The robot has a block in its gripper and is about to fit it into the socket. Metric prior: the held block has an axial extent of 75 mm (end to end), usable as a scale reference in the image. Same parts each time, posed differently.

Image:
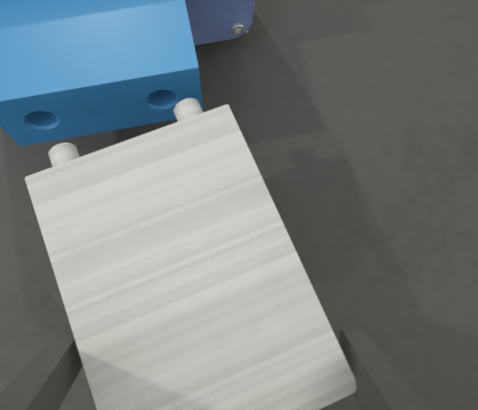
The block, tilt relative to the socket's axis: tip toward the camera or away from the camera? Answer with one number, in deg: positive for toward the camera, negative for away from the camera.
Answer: 3

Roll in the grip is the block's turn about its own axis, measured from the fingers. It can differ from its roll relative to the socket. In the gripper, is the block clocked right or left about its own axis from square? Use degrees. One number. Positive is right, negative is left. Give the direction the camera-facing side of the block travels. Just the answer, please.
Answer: 2

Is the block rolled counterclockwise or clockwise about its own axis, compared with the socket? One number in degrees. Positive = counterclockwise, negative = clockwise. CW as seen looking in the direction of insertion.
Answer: -2
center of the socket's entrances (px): (102, 110)
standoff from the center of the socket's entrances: 9.2 mm

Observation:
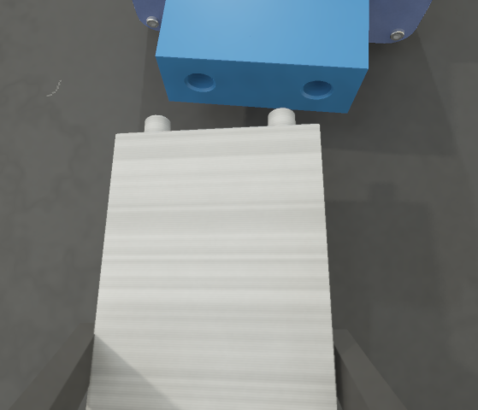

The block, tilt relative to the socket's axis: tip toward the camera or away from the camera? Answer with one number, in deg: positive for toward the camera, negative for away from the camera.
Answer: -1

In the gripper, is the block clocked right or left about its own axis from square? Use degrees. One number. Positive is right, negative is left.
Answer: -8

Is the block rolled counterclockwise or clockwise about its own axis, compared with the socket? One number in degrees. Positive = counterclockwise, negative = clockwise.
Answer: 5
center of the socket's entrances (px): (257, 86)
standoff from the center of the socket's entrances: 12.9 mm

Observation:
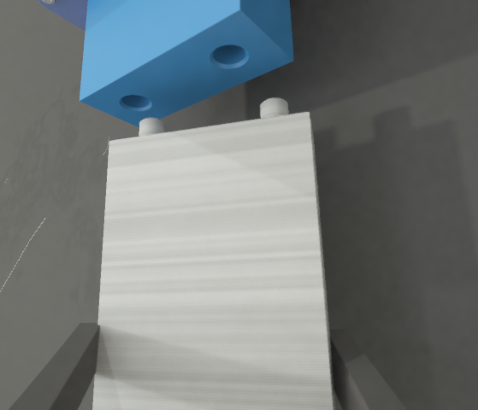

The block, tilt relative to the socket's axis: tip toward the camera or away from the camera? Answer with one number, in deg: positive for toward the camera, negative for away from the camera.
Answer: 0

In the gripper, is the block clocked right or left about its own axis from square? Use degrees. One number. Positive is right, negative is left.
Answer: -17

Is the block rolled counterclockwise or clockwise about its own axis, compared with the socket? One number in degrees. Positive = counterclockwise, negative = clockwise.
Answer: -22
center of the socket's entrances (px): (178, 82)
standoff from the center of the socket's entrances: 7.1 mm

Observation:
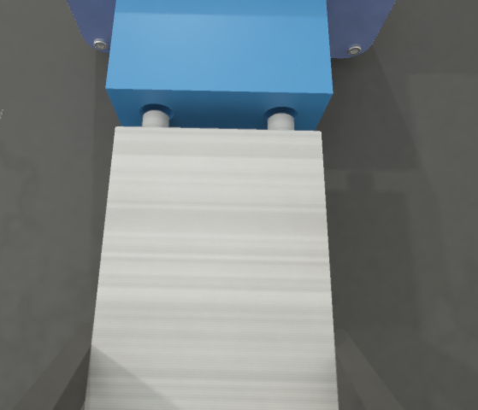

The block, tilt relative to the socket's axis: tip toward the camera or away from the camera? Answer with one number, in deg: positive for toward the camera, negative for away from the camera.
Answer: 0

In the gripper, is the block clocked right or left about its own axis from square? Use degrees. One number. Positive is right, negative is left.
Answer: 0

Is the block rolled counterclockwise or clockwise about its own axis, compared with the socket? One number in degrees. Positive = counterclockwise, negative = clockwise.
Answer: 0
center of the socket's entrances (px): (218, 114)
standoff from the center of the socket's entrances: 0.8 mm
